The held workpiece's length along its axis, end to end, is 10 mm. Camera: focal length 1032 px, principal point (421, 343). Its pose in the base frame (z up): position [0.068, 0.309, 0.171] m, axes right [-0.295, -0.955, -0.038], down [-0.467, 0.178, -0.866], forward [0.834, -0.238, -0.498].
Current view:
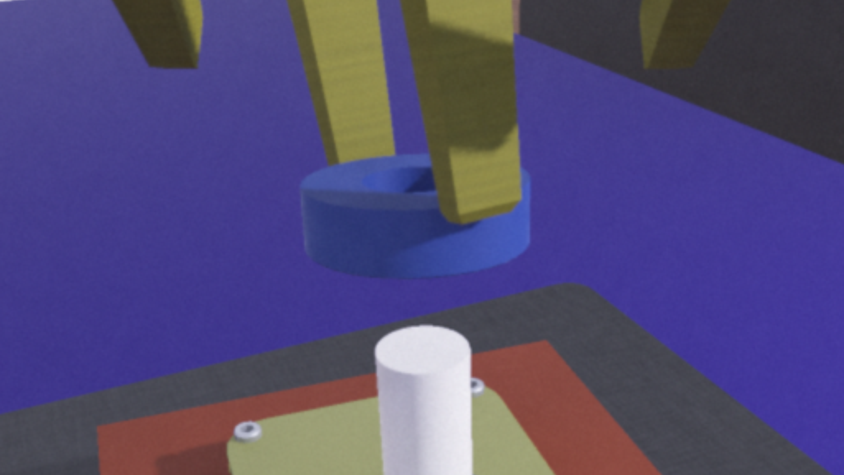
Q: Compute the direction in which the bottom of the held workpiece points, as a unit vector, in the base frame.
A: [-0.12, 0.04, -0.99]
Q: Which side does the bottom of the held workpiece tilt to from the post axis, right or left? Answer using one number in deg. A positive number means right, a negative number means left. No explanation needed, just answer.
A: -0.3
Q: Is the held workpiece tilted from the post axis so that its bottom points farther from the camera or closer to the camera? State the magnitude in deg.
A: 7.1° closer
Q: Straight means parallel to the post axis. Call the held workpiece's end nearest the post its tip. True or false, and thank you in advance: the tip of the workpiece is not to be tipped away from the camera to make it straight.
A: False
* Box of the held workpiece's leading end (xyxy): [305, 212, 529, 279]
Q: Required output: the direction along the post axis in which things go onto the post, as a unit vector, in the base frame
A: [0.00, 0.00, -1.00]
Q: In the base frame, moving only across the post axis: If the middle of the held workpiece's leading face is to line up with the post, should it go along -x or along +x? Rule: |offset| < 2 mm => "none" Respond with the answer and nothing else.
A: none
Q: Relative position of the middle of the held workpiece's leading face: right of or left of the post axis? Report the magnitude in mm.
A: 0.1 mm left
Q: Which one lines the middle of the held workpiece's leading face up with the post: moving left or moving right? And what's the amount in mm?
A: 0.1 mm right
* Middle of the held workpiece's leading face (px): (417, 242)
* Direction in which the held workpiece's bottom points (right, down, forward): [0.04, 0.92, 0.39]
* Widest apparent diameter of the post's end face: 93 px
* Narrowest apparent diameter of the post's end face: 47 px
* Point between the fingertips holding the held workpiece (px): (418, 205)
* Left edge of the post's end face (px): (375, 351)
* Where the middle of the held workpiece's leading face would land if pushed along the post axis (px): (422, 348)
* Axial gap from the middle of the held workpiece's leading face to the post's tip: 18.9 mm
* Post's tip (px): (422, 349)
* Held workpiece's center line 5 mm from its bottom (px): (416, 211)
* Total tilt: 7.2°
